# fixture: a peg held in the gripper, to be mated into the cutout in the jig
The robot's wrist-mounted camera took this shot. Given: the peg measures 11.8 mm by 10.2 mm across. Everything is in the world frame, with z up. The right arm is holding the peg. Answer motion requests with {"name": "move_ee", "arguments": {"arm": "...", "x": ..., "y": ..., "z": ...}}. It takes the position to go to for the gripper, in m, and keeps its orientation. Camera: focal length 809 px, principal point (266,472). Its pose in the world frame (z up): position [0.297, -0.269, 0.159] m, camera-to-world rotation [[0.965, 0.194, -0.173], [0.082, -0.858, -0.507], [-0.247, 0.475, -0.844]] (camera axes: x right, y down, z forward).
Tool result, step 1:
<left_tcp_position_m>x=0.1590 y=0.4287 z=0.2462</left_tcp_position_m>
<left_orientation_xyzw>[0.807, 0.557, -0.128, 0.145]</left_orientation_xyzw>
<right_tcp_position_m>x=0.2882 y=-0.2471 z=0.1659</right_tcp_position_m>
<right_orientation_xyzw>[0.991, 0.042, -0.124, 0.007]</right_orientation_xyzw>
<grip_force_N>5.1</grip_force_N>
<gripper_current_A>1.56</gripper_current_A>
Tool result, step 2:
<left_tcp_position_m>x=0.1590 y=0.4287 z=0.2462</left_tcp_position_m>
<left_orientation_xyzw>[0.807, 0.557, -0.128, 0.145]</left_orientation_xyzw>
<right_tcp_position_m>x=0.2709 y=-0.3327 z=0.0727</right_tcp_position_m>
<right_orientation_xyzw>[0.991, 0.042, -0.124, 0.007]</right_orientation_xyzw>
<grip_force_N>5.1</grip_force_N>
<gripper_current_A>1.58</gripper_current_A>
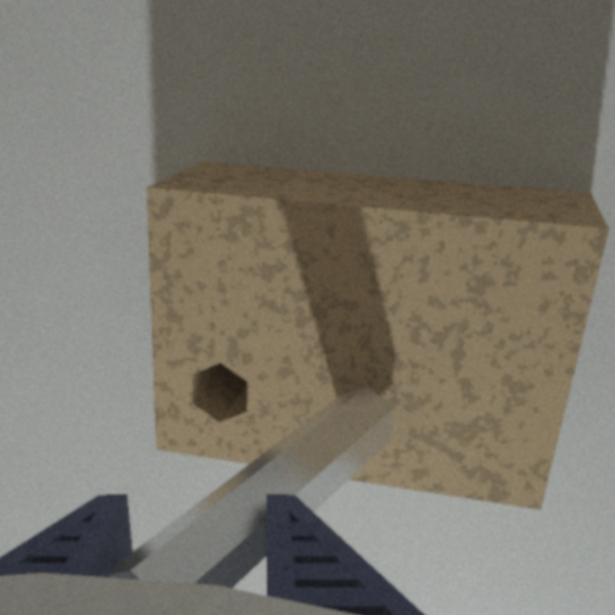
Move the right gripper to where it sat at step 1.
{"name": "move_ee", "arguments": {"arm": "right", "x": 0.2882, "y": -0.2471, "z": 0.1659}}
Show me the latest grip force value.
5.1 N
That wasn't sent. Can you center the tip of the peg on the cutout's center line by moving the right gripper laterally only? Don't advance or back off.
{"name": "move_ee", "arguments": {"arm": "right", "x": 0.2437, "y": -0.3349, "z": 0.0727}}
